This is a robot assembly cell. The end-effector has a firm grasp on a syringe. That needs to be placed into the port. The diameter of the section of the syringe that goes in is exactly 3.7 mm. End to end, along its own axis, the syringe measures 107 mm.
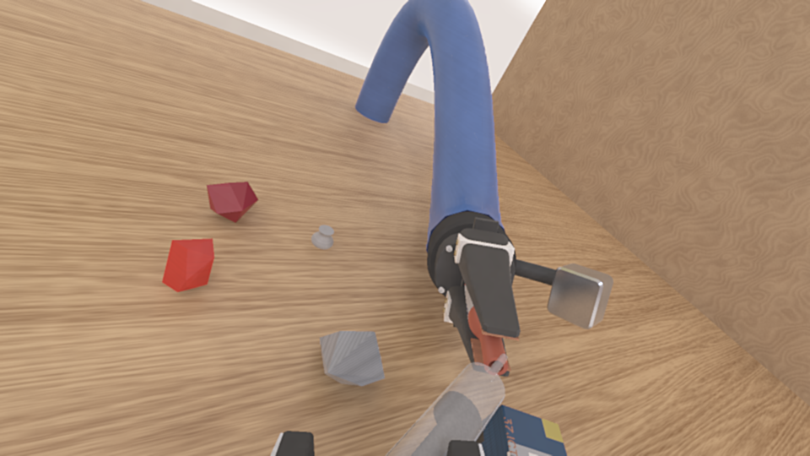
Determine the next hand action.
Swing the syringe's rear end 31° right and 12° to the far side, pivoting on its tip. Move the syringe 0.5 cm left and 0.8 cm to the far side. Then push it straight in.
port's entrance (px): [496, 366]
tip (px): [504, 356]
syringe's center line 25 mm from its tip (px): [477, 391]
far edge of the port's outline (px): [497, 372]
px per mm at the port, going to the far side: 1.7
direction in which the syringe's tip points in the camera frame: [0.64, -0.24, 0.73]
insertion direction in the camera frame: [0.11, -0.35, 0.93]
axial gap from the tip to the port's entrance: 0.4 cm
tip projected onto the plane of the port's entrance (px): [503, 350]
